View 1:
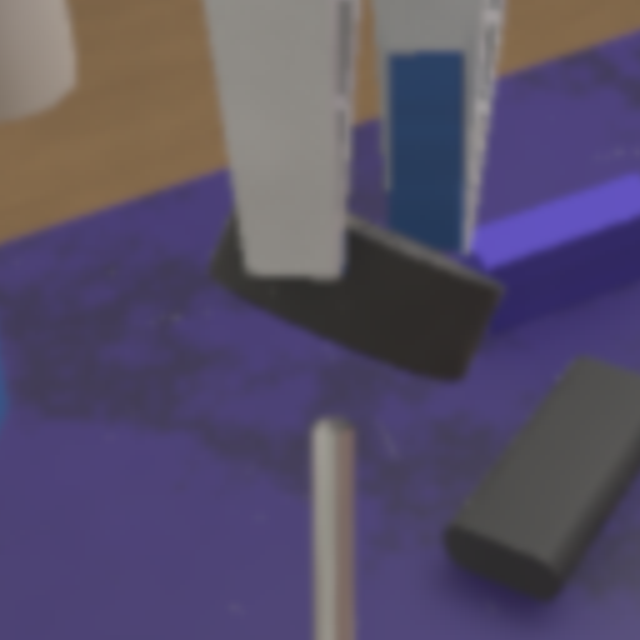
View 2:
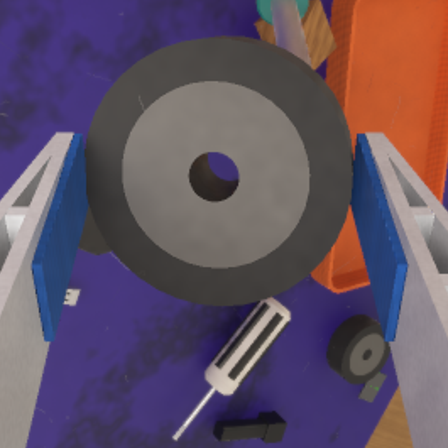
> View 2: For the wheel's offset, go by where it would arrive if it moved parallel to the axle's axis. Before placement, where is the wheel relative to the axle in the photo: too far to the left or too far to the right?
It's too far to the left.
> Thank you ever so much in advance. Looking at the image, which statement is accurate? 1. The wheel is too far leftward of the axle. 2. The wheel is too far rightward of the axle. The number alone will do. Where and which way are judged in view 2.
1
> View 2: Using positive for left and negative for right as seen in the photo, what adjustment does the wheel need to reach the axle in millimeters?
-14 mm
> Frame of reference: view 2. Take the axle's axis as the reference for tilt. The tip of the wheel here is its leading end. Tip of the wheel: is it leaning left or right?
Right.
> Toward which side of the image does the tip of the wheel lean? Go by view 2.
Right
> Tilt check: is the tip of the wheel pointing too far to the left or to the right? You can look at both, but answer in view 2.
right
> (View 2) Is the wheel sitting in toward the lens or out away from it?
out
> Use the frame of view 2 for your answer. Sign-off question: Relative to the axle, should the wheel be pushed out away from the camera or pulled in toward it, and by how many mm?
In toward the camera, 5 mm
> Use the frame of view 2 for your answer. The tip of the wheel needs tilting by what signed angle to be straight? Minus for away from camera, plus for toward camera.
+22.2°
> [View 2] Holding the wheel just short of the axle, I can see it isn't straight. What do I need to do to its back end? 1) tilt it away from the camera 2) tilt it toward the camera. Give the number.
1
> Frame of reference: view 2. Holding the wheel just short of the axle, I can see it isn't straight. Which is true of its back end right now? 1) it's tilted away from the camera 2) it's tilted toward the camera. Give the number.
2
